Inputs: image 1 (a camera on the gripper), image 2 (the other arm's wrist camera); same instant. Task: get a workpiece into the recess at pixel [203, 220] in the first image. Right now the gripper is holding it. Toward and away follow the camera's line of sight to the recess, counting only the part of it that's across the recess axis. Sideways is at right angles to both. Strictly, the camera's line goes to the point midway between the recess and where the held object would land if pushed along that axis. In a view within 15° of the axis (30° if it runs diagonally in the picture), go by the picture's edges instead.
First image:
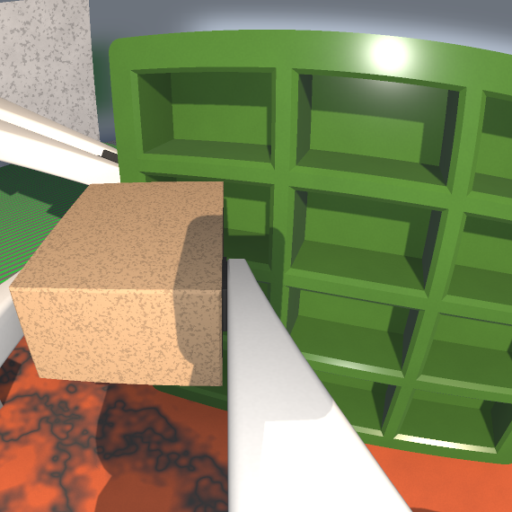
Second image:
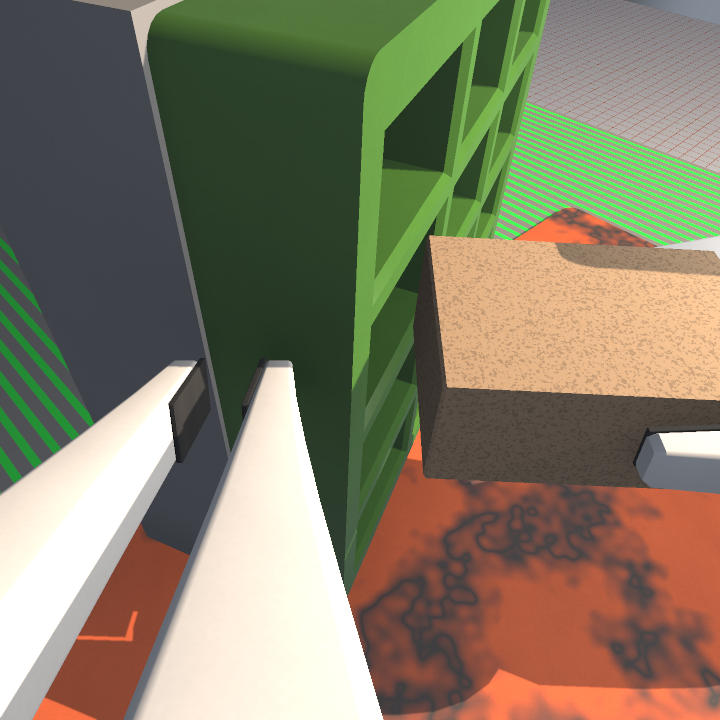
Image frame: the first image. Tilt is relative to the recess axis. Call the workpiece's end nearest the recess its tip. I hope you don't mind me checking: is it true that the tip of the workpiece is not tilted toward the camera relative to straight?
Yes
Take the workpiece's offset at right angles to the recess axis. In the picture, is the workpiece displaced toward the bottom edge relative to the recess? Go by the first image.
No
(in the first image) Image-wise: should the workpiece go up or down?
Down
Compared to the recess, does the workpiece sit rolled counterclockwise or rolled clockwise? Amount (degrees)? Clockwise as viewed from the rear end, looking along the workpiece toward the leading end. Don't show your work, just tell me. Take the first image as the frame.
Clockwise, 1.2 degrees
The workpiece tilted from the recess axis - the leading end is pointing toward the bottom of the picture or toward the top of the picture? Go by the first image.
Up
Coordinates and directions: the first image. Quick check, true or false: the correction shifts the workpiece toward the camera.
True
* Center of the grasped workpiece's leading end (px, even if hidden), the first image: (158, 218)
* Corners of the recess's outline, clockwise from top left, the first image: (142, 176), (268, 188), (266, 266), (149, 246)
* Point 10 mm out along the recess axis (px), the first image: (192, 230)
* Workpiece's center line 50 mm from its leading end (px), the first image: (134, 287)
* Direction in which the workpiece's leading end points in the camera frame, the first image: [0.00, -0.49, 0.87]
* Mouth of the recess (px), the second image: (407, 309)
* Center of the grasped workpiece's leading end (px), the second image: (424, 350)
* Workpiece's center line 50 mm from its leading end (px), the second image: (629, 360)
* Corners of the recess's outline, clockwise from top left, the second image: (445, 205), (430, 297), (367, 421), (374, 327)
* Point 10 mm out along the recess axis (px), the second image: (443, 319)
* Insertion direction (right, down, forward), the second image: [-0.92, -0.30, 0.24]
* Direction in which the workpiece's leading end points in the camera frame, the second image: [-1.00, -0.05, -0.02]
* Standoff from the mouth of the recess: 9.4 mm
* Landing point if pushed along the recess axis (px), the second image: (388, 338)
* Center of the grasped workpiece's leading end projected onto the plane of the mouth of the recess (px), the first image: (169, 209)
